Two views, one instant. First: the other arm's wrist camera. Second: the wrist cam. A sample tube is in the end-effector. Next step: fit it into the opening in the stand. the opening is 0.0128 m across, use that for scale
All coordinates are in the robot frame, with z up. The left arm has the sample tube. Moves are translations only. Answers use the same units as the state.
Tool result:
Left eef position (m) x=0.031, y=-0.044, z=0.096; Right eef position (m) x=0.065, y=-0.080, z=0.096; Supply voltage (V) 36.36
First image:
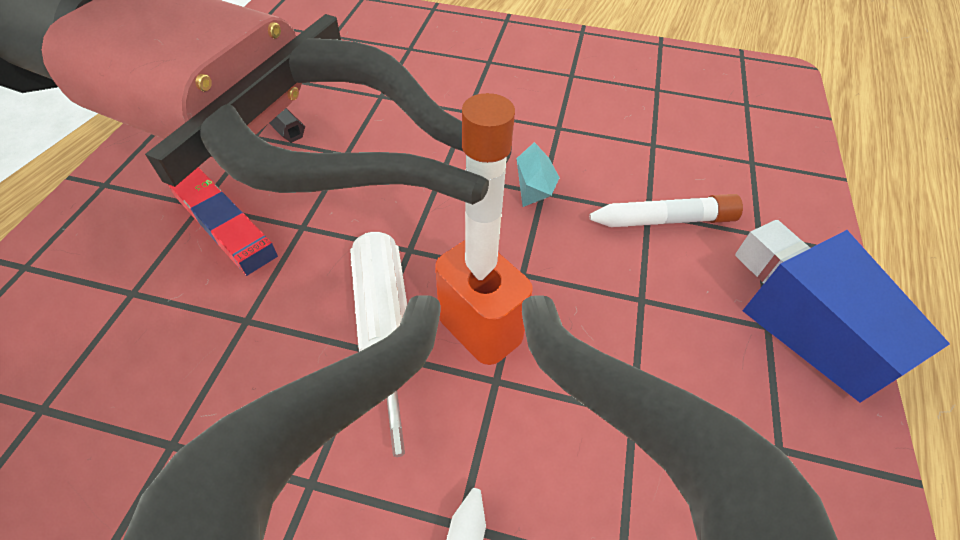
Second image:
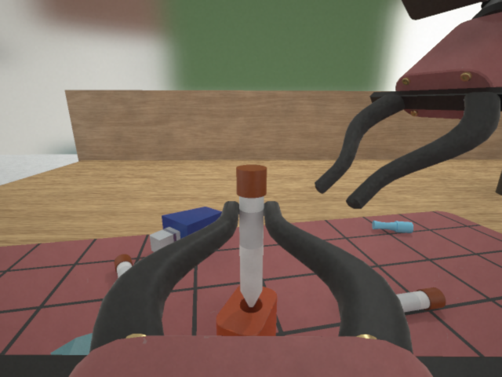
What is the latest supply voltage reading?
36.36 V

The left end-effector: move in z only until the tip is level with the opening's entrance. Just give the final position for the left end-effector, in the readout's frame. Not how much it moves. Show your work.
Now at x=0.031, y=-0.044, z=0.096
Move by x=0.000, y=0.000, z=-0.001
x: 0.031 + 0.000 = 0.031
y: -0.044 + 0.000 = -0.044
z: 0.096 - 0.001 = 0.095
=> x=0.031, y=-0.044, z=0.095
